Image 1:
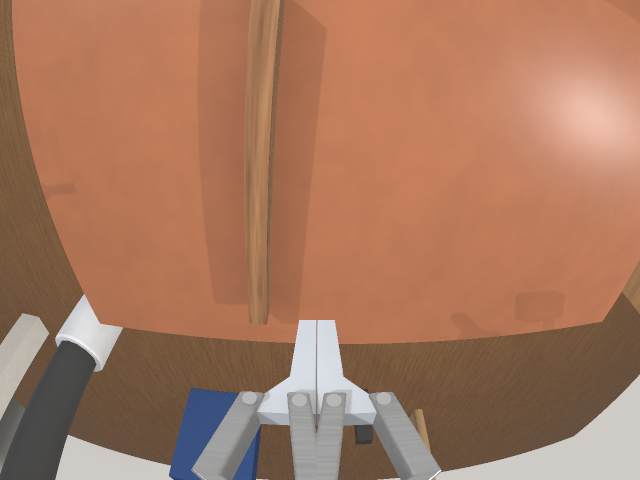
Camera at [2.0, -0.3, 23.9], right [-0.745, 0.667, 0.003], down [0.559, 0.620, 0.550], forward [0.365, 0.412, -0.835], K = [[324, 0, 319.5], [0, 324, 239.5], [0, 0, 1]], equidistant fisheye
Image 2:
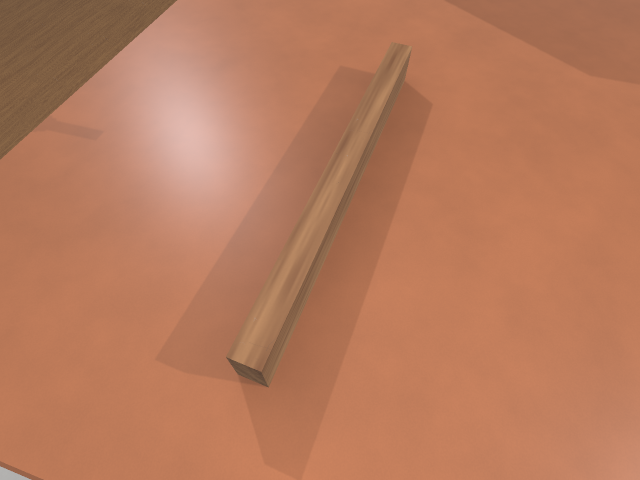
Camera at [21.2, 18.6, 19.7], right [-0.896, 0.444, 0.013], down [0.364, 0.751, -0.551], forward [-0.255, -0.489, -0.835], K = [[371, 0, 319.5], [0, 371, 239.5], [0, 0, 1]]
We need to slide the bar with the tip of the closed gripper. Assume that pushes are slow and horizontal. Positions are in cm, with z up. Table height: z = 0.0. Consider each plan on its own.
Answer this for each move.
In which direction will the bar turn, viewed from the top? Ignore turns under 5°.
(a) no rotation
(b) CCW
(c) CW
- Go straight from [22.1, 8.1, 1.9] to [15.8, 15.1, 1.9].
b
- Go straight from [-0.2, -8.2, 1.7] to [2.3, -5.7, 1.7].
a
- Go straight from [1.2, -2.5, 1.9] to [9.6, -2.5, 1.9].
b
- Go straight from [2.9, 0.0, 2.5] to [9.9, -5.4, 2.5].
b
